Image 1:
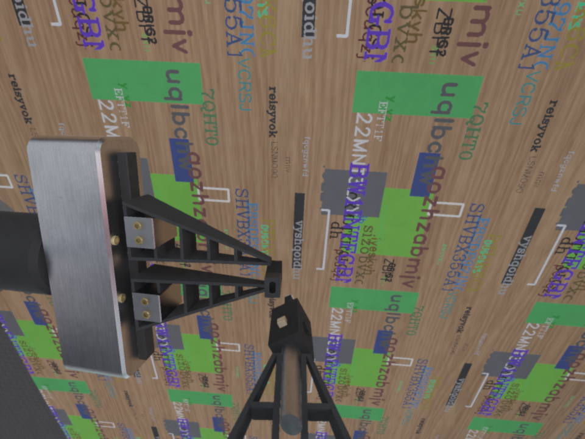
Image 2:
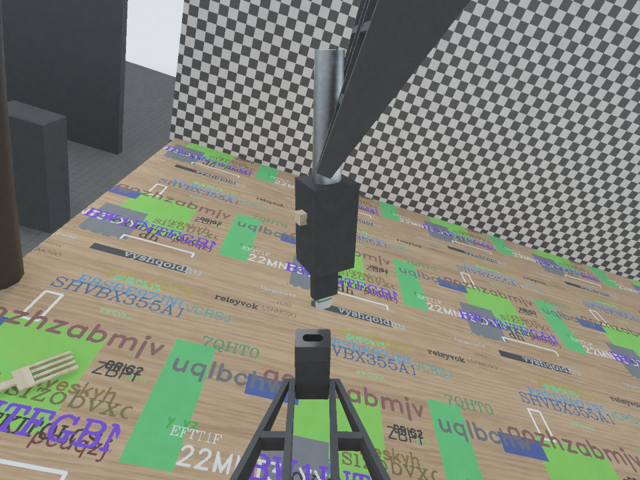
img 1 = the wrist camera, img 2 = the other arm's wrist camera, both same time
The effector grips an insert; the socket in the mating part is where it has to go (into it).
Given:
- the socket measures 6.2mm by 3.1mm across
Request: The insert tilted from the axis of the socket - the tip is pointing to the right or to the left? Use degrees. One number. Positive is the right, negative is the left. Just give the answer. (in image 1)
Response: -1
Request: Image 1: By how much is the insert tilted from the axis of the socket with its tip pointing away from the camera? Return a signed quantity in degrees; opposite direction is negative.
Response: 0
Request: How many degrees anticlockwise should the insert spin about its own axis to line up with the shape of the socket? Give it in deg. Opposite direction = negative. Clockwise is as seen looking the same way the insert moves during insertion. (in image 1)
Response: -28
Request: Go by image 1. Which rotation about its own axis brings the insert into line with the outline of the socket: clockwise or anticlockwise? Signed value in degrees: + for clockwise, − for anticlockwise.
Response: 28
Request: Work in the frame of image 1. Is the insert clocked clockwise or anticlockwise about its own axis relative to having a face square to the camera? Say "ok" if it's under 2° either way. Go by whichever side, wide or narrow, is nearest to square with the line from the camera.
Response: anticlockwise
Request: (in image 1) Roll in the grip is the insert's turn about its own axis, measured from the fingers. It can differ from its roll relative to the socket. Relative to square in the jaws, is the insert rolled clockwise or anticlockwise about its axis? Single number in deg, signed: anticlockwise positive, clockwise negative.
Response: 28
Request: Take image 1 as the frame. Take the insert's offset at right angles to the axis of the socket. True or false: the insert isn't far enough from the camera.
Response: False
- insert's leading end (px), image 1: (291, 298)
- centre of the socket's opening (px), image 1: (272, 287)
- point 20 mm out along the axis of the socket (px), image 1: (269, 307)
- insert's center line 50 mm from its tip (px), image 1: (291, 365)
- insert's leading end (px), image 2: (323, 306)
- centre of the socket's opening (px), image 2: (312, 337)
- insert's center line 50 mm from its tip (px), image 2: (327, 154)
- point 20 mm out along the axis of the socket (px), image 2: (313, 284)
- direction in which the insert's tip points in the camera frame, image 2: [-0.01, 0.88, 0.47]
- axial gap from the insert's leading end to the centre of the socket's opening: 4.3 mm
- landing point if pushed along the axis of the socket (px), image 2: (323, 317)
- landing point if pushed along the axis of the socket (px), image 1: (291, 294)
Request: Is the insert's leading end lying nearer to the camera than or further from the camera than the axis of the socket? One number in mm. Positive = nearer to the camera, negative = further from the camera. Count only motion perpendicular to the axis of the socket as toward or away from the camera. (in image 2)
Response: -9.7
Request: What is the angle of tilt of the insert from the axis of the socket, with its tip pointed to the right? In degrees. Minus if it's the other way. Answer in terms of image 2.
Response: 0
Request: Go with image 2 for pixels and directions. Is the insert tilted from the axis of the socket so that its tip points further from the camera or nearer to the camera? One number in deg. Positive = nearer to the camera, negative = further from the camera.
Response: 1
